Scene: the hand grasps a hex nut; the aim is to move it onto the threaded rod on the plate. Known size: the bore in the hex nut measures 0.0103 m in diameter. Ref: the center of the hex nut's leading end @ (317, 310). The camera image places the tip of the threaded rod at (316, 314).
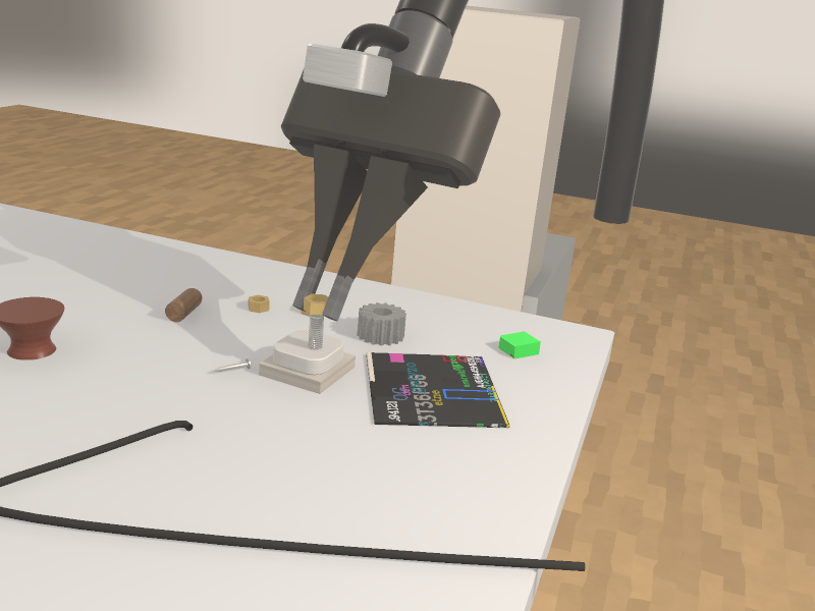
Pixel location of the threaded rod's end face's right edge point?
(324, 315)
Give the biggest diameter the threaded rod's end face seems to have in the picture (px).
14 px
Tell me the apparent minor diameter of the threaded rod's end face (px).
6 px
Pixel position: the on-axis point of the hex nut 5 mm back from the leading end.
(317, 303)
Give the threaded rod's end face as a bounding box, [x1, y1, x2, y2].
[309, 312, 323, 317]
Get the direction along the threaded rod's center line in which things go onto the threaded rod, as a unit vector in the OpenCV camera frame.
[-0.09, 0.92, 0.38]
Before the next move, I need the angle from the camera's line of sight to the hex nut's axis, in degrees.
67°
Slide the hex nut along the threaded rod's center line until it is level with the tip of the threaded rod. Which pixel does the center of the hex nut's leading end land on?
(316, 314)
